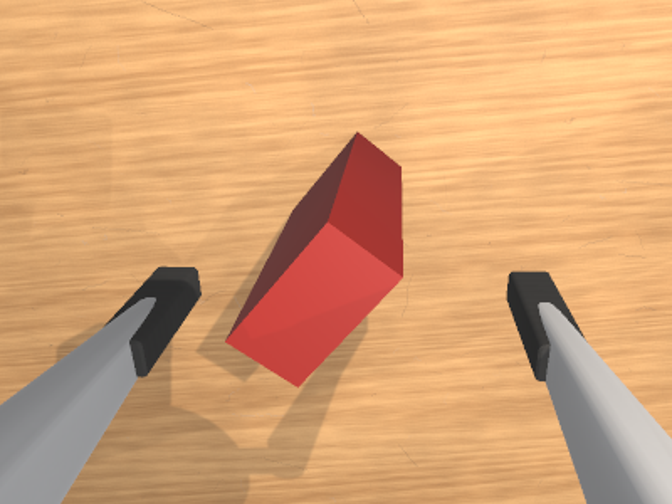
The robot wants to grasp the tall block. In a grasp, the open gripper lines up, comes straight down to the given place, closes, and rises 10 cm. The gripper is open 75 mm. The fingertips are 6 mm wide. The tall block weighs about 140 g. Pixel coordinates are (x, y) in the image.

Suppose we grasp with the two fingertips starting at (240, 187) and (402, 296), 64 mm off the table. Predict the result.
It's held firmly, and lifts cleanly.
